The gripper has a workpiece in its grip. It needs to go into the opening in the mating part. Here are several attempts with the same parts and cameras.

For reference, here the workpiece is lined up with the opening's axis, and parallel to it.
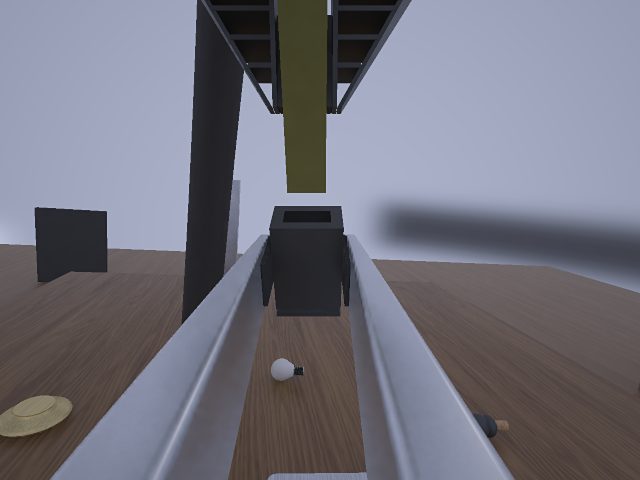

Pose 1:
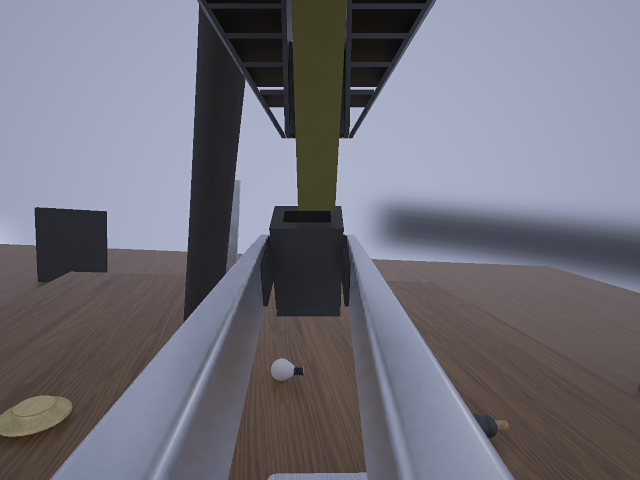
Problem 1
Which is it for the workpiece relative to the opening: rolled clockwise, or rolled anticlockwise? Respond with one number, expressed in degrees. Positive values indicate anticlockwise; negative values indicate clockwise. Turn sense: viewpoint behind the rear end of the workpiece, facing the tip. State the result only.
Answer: 2
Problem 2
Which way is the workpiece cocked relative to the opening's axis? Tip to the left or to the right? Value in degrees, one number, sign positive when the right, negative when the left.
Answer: -1
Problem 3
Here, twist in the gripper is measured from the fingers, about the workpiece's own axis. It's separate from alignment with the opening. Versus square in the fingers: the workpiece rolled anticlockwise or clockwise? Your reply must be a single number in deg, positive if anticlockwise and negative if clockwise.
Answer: 2
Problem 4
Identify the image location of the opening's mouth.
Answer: (307, 216)

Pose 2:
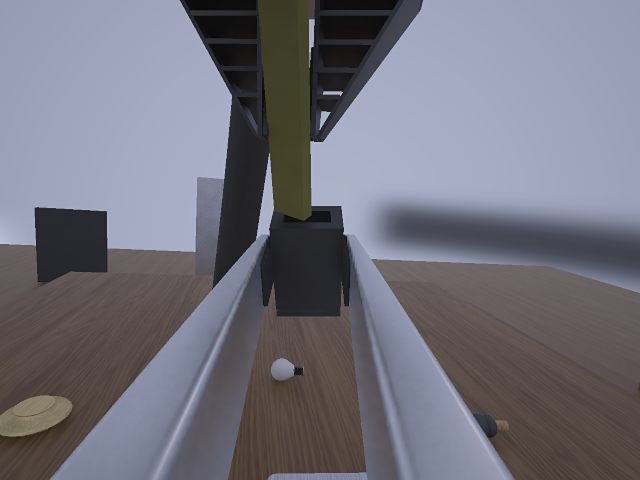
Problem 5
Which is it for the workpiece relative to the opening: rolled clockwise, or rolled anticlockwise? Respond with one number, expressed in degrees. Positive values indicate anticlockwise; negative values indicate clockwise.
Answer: -34
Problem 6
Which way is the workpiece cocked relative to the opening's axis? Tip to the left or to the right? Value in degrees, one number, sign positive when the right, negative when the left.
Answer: 0
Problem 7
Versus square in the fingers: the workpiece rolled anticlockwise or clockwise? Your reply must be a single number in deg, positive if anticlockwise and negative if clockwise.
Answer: -26
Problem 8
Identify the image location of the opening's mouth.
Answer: (307, 216)

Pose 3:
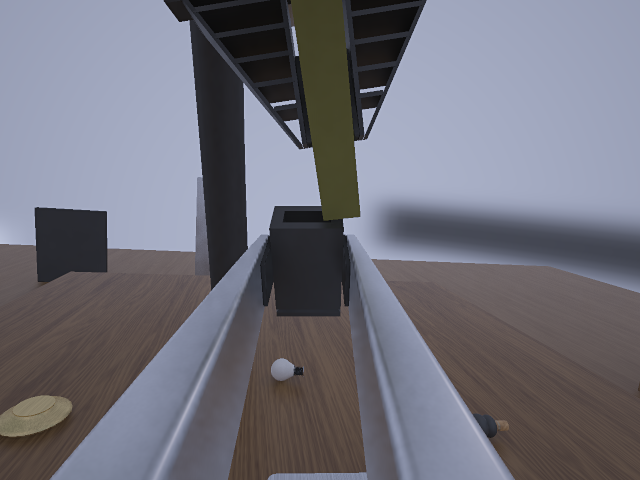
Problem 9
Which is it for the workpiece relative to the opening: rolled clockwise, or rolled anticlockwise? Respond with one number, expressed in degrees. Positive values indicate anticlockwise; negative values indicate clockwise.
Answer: -2
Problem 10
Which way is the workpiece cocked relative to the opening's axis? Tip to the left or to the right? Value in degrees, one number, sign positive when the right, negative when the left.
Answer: 8
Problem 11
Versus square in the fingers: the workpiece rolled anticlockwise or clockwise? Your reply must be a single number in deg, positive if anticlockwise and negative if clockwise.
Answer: -5
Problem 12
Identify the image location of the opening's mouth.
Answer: (307, 216)
